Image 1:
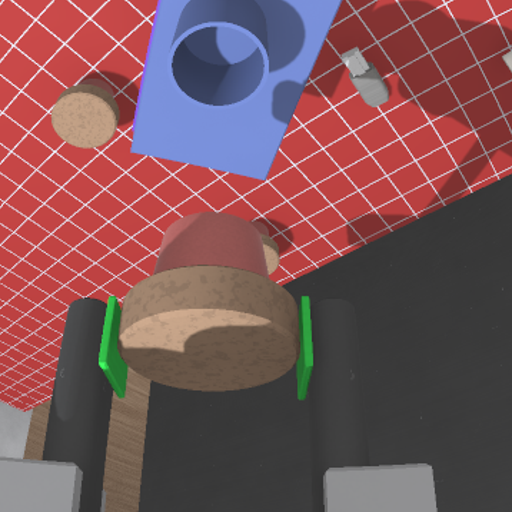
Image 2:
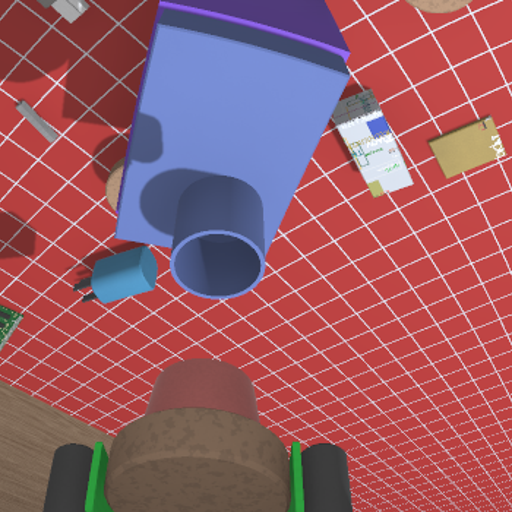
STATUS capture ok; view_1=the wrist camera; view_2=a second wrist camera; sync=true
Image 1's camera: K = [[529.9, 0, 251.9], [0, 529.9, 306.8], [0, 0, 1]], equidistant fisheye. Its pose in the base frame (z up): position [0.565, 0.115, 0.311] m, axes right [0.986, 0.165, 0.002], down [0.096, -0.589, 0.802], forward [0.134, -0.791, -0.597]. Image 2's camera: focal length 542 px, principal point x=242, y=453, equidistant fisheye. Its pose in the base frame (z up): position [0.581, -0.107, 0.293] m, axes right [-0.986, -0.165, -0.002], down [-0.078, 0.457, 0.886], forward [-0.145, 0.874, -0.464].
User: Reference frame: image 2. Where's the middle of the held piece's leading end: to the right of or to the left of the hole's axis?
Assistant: left
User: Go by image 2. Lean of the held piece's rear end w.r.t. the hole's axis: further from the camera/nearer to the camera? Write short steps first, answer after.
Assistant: If it were straight, the held piece would be seen about 56° from end-on
It's seen about 50° from end-on
Its rear end leans 56 - 50 = 6° nearer to the camera, so its leading end points further from the camera
Final answer: nearer
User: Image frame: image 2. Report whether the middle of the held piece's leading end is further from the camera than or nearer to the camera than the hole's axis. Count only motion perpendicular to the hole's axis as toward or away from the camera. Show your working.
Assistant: Image 2: leading end at x=204, y=392, hole at x=217, y=266
Image 1: leading end at x=212, y=244, hole at x=217, y=67
Let g be the gap along the axis, d the offset away from image 2's camera, and s the offset to the right in image 2
s ≈ -2.2 mm
In image 2 it looks 33.1 mm out along the axis: 0.68 g + 0.73 d + 0.01 s = 33.1
In image 1 it looks 46.4 mm out along the axis: 0.46 g - 0.89 d + 0.05 s = 46.4
Solving: g = 67.4 mm, d = -17.4 mm
Final answer: nearer
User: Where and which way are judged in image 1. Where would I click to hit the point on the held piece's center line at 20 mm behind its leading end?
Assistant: x=210, y=309
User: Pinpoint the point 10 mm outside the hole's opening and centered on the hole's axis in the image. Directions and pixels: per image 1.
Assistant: x=216, y=81
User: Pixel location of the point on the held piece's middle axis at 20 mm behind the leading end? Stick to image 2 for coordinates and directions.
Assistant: x=199, y=456
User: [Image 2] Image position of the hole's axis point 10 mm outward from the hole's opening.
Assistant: x=216, y=285
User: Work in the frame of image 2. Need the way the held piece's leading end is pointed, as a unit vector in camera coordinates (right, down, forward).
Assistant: [0.01, -0.83, 0.55]
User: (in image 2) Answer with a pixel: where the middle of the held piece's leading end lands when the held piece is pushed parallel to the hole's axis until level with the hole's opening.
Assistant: x=213, y=230
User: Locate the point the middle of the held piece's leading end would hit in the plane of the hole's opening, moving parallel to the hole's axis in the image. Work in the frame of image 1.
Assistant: x=222, y=109
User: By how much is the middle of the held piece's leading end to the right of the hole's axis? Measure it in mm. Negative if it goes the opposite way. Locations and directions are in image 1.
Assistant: 2.9
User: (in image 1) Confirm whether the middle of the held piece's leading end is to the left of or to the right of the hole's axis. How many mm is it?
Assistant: right, 2.9 mm
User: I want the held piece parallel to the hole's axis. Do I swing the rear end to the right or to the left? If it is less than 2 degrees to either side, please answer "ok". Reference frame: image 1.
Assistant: ok
